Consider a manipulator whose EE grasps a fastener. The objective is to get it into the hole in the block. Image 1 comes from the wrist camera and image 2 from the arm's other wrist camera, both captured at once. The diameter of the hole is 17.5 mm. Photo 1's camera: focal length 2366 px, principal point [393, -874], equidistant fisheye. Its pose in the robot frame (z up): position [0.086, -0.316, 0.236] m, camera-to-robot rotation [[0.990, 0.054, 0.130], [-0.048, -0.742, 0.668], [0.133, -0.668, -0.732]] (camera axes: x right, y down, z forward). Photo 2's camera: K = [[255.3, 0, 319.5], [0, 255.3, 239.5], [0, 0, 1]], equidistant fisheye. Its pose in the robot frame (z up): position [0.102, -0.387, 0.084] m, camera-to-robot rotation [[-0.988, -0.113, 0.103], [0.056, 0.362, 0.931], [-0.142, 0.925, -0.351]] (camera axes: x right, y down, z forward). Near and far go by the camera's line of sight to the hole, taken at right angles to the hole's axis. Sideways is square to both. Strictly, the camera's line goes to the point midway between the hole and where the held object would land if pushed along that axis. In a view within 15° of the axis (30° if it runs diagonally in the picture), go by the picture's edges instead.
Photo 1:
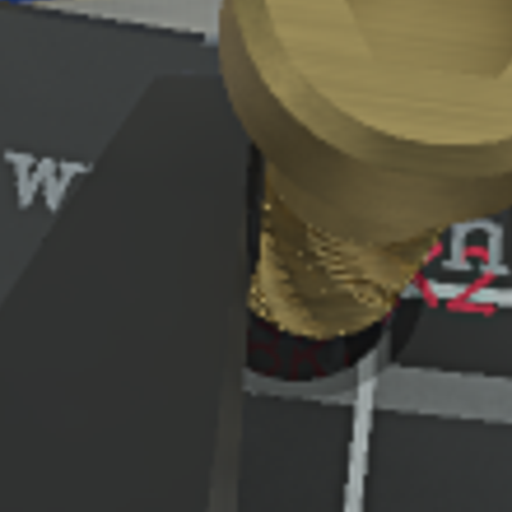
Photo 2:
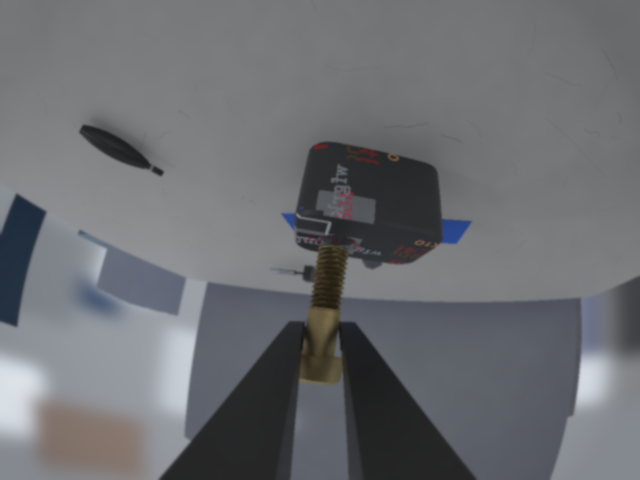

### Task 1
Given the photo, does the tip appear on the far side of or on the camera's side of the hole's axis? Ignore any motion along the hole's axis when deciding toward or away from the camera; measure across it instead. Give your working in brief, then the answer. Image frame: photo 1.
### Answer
Photo 1: tip at [318, 250], hole at [297, 277]
Photo 2: tip at [333, 249], hole at [337, 243]
Let g be the gap along the axis, d the offset away from photo 1's camera, and s the offset to the right in photo 1
s ≈ 0.8 mm
In photo 1 it looks 2.8 mm out along the axis: 0.26 g + 0.96 d - 0.01 s = 2.8
In photo 2 it looks 3.5 mm out along the axis: 0.94 g + 0.33 d - 0.12 s = 3.5
Solving: g = 3.1 mm, d = 2.1 mm
So: Far side

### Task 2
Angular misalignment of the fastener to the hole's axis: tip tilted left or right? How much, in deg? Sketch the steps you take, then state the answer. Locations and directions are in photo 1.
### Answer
Tip at [318, 250]
50 mm back along its center line: [408, 56]
If it were straight, that would be at [400, 53]
The difference has a component of 8.1 px right
At about 15.62 px/mm, that's 8.1 / 15.62 = 0.5 mm
Its tail end leans asin(0.5 / 50) = 1° that way, so its tip points left
So: 1° left

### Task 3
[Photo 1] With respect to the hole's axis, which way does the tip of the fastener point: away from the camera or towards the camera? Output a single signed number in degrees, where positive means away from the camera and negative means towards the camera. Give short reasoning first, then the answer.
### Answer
If it were straight, the fastener would be seen about 16° from end-on
It's seen about 16° from end-on
Its tail end leans 16 - 16 = 0°
So: 0
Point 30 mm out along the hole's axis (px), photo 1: [337, 178]
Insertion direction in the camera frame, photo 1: [-0.13, 0.67, 0.73]
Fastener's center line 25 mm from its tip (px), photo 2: [326, 298]
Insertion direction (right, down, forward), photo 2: [0.14, -0.93, 0.35]
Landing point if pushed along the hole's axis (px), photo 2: [334, 243]
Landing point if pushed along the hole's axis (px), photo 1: [314, 260]

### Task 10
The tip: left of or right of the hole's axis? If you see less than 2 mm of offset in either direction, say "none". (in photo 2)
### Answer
none
